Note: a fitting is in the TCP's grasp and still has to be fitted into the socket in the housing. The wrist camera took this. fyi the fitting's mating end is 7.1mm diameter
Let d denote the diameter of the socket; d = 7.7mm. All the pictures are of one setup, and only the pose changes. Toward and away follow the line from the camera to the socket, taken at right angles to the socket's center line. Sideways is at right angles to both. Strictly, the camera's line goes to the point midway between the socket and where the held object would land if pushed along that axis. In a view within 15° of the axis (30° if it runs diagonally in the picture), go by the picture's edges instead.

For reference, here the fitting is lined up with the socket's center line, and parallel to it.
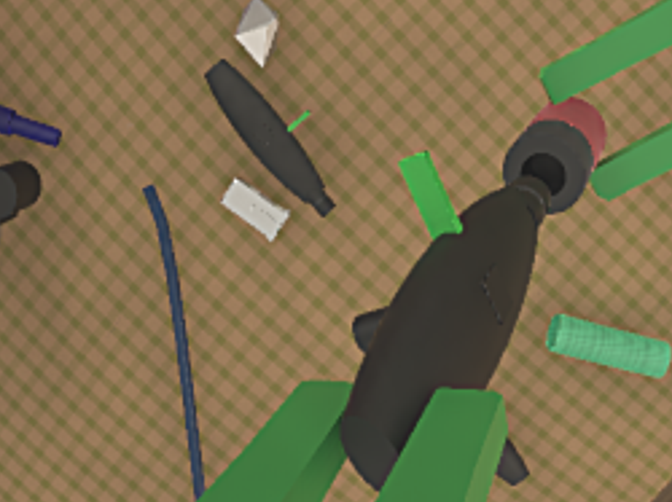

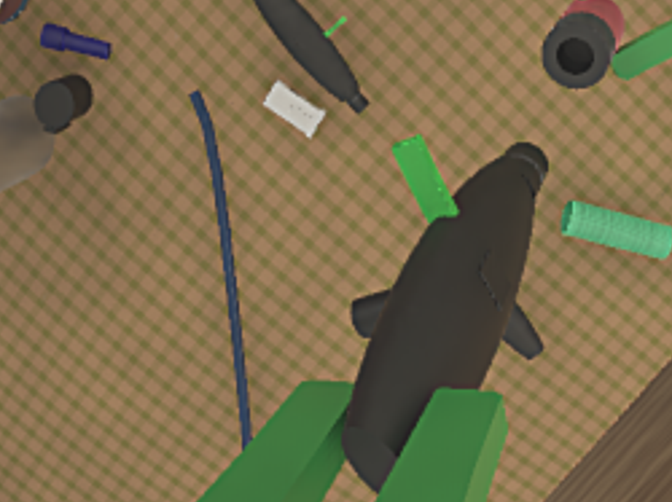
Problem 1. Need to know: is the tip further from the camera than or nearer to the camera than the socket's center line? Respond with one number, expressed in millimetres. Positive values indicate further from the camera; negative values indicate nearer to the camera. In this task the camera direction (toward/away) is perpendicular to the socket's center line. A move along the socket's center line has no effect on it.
1
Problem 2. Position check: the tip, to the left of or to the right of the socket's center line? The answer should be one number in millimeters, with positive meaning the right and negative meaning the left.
2
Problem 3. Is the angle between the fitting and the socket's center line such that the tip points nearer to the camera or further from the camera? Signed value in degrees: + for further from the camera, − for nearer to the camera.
0
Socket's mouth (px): (575, 56)

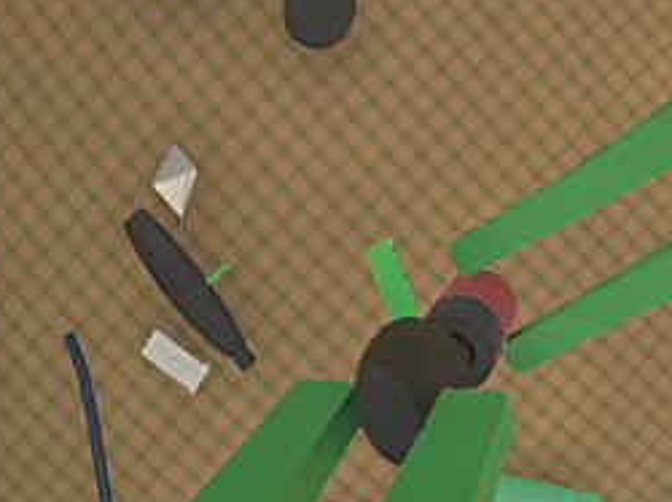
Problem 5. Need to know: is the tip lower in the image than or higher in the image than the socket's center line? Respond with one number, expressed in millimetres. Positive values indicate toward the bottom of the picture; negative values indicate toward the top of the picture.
0
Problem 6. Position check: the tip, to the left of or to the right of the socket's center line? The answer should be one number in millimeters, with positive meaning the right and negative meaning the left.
0
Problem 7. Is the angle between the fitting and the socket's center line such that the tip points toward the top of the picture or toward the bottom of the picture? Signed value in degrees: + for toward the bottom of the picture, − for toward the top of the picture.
17
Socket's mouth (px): (452, 353)

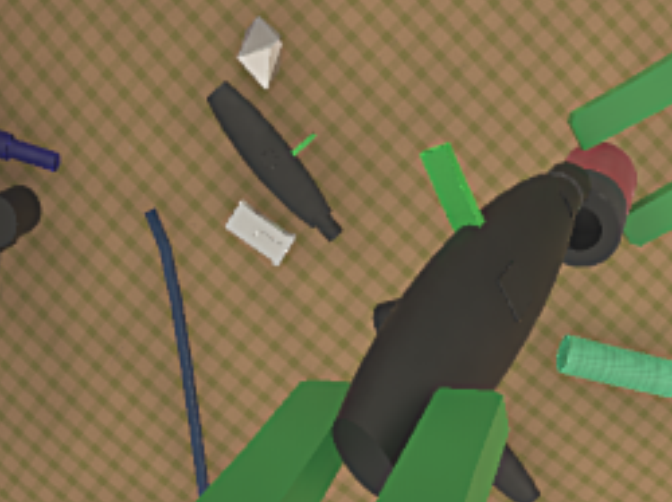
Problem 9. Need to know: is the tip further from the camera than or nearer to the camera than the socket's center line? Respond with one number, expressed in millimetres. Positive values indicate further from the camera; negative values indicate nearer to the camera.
-8
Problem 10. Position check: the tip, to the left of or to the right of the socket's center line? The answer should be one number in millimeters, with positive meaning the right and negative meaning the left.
-4
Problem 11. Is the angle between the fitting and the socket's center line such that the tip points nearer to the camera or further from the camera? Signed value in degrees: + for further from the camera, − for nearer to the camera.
-5
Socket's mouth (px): (578, 228)

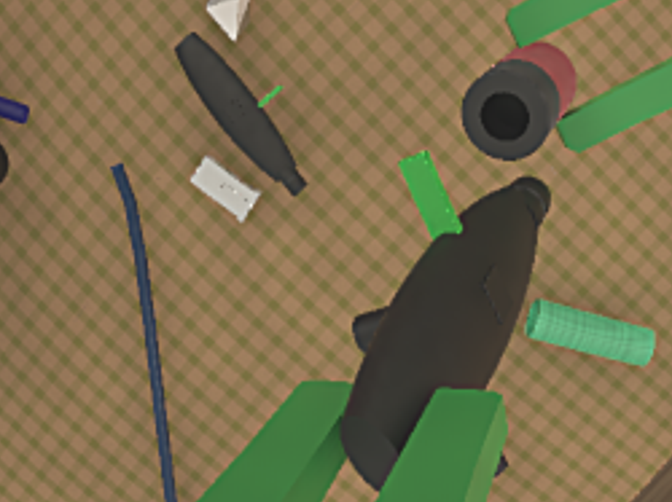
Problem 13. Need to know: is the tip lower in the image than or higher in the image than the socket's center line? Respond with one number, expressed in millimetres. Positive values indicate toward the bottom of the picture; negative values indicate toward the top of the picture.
12
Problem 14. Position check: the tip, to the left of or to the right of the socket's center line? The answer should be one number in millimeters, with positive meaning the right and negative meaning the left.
3
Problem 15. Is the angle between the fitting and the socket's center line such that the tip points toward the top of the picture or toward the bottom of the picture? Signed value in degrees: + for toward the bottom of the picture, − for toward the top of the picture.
0
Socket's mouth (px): (504, 116)

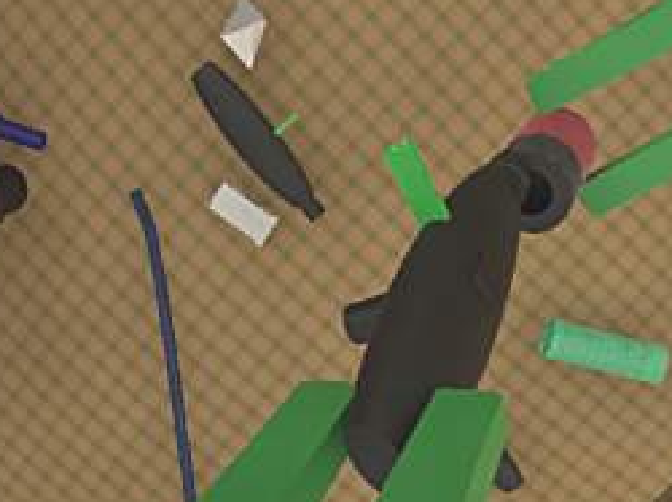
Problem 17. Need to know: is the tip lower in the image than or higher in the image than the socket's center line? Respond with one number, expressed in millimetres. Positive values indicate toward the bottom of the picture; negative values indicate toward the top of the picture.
-4
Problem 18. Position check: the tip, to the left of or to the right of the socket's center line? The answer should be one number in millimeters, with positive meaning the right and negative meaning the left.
-2
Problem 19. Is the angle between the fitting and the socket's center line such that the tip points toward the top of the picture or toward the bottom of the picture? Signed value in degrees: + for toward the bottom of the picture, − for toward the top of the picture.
-4
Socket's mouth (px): (528, 192)

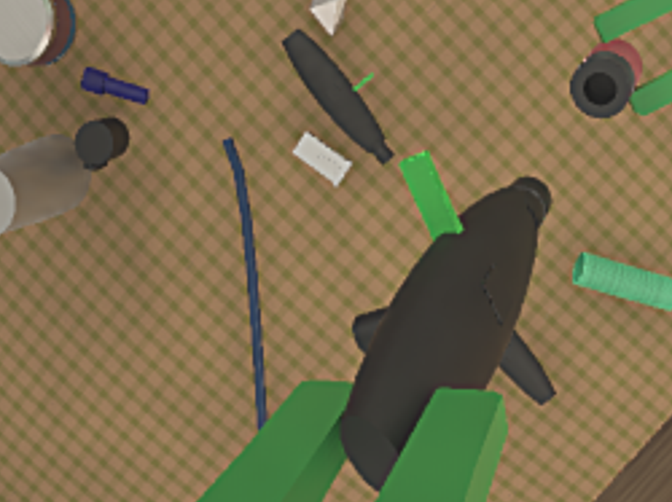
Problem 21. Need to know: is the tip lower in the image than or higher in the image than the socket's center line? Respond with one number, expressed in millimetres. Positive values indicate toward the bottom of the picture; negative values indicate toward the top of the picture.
0
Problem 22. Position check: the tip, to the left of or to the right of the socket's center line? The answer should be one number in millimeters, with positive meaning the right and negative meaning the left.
0
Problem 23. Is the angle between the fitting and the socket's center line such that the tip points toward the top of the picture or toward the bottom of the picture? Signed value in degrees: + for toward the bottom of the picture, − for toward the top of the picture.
0
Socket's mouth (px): (600, 89)

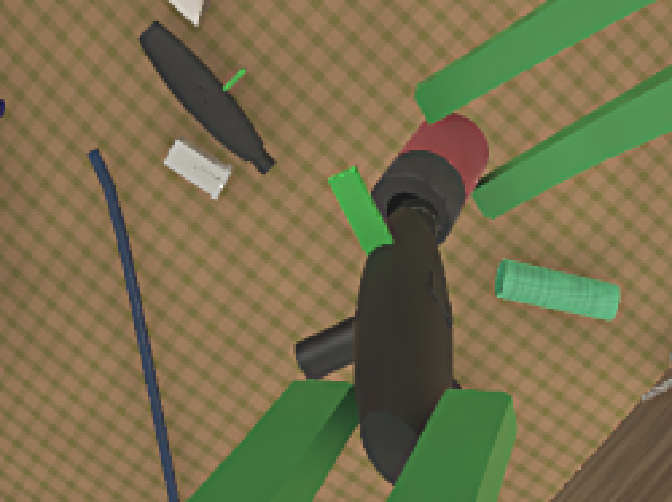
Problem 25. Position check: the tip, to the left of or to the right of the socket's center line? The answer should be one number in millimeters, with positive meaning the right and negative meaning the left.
1
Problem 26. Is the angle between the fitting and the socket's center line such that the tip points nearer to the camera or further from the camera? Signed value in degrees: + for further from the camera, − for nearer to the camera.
19
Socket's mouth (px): (409, 214)
